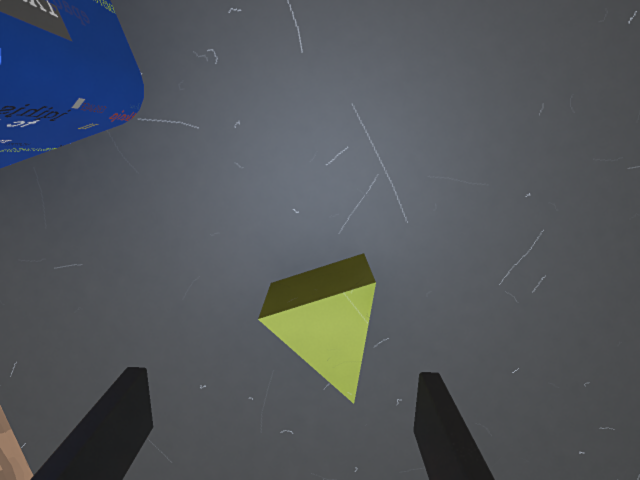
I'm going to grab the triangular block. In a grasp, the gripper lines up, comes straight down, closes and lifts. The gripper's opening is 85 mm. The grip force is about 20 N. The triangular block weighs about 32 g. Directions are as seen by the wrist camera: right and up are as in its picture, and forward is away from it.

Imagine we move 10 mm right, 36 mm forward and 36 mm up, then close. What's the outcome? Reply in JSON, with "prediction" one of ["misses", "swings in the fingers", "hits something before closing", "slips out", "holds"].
{"prediction": "holds"}

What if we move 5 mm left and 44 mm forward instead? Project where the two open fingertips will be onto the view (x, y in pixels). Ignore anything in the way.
(186, 352) and (377, 355)
